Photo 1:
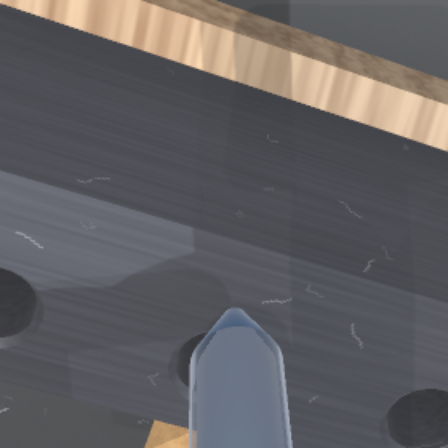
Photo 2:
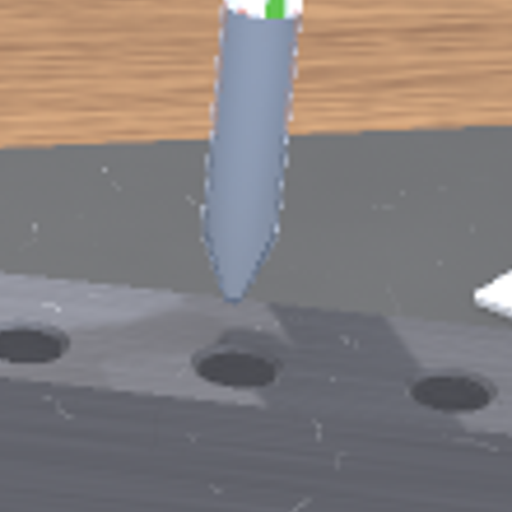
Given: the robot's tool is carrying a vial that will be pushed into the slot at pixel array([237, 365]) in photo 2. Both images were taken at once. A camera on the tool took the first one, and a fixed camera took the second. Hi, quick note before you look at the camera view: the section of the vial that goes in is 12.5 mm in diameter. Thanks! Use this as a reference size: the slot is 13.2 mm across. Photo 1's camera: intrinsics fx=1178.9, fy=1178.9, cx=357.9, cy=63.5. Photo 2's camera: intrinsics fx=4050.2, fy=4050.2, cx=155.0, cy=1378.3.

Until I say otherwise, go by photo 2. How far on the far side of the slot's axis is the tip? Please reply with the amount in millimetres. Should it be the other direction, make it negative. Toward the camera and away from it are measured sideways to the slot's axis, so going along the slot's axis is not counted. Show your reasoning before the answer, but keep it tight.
Photo 2: tip at [232, 300], slot at [237, 365]
Photo 1: tip at [234, 316], slot at [219, 369]
Let g be the gap along the axis, d the offset away from photo 2's camera, and s the offset to the right in photo 2
s ≈ -1.5 mm
In photo 2 it looks 10.3 mm out along the axis: 0.89 g + 0.46 d = 10.3
In photo 1 it looks -7.3 mm out along the axis: 0.67 g - 0.72 d + 0.18 s = -7.3
Solving: g = 4.4 mm, d = 13.9 mm
So: 13.9
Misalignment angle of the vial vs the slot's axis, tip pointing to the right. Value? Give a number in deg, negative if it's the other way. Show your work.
Tip at [232, 300]
30 mm back along its center line: [250, 119]
If it were straight, that would be at [246, 126]
The difference has a component of 4.0 px to the right
At about 6.26 px/mm, that's 4.0 / 6.26 = 0.6 mm
Its back end leans asin(0.6 / 30) = 1° that way, so its tip points to the left
So: -1
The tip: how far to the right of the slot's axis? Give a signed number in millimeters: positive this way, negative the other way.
-1.5
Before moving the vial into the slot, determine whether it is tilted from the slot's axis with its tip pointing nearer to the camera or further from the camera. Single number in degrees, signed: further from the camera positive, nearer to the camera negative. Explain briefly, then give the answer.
Tip at [232, 300]
30 mm back along its center line: [250, 119]
If it were straight, that would be at [246, 126]
The difference has a component of 8.0 px further from the camera
At about 2.66 px/mm, that's 8.0 / 2.66 = 3.0 mm
Its back end leans asin(3.0 / 30) = 6° that way, so its tip points nearer to the camera
So: -6
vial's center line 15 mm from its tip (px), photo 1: [237, 383]
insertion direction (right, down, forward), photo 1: [-0.07, -0.46, 0.88]
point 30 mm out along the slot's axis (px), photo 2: [250, 191]
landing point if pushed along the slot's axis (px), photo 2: [230, 325]
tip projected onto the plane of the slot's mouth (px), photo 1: [235, 297]
